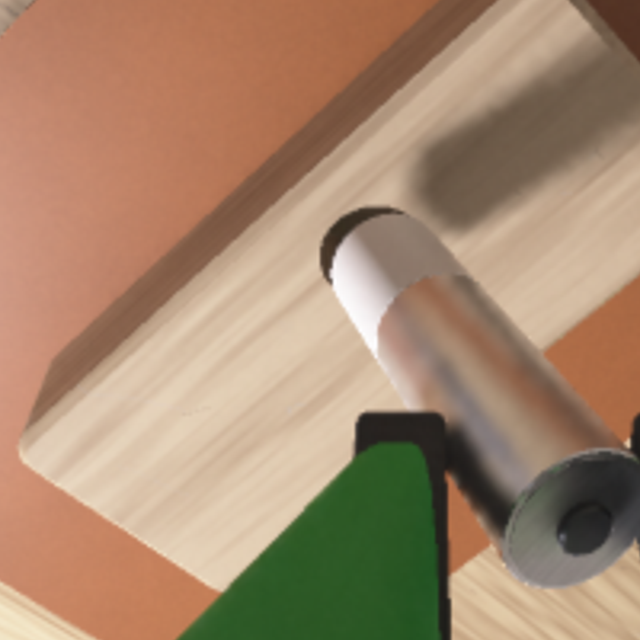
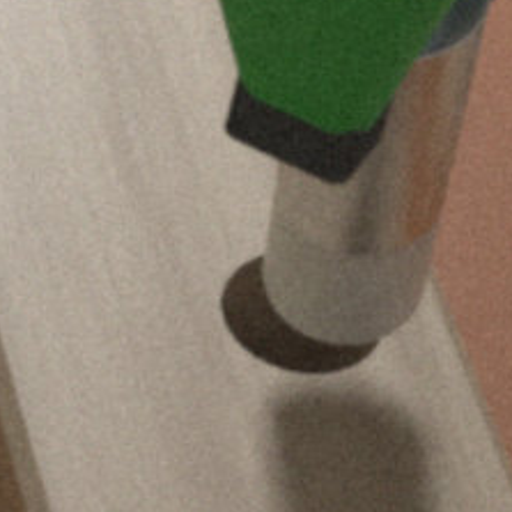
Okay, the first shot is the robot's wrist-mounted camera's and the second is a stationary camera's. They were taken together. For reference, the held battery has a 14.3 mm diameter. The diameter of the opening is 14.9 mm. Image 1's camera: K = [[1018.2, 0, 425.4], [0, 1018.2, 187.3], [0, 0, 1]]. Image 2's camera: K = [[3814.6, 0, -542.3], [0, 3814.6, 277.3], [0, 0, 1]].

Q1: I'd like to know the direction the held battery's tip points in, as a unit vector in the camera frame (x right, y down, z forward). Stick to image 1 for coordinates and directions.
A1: [-0.36, -0.37, 0.86]

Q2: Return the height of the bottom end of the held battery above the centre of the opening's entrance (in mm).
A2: 8.0 mm

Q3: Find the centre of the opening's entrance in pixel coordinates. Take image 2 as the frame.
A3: (302, 311)

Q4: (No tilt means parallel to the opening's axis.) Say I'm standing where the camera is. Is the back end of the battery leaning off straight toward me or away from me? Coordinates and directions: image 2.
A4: Toward

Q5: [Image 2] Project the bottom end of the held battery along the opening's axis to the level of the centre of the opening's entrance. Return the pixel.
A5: (327, 332)

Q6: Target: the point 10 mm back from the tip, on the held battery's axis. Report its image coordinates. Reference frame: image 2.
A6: (353, 222)

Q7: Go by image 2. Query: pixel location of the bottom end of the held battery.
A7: (343, 275)

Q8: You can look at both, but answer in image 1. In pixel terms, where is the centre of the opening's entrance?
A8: (375, 255)

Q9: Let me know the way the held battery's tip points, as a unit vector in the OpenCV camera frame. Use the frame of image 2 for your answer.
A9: [0.12, 0.46, 0.88]

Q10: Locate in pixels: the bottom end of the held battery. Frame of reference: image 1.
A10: (385, 264)

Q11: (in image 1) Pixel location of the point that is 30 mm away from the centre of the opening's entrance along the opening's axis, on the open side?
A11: (392, 389)

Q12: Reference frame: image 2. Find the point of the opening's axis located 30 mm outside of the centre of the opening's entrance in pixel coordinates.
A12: (363, 85)

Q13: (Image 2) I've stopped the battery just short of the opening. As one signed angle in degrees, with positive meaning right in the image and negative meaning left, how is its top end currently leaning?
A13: -2°

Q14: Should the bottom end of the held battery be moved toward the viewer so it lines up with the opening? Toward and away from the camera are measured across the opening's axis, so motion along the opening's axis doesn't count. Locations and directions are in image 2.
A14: no

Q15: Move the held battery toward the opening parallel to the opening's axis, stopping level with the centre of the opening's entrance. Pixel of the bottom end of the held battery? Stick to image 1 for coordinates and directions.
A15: (381, 235)

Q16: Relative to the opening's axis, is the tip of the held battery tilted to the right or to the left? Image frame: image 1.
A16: left
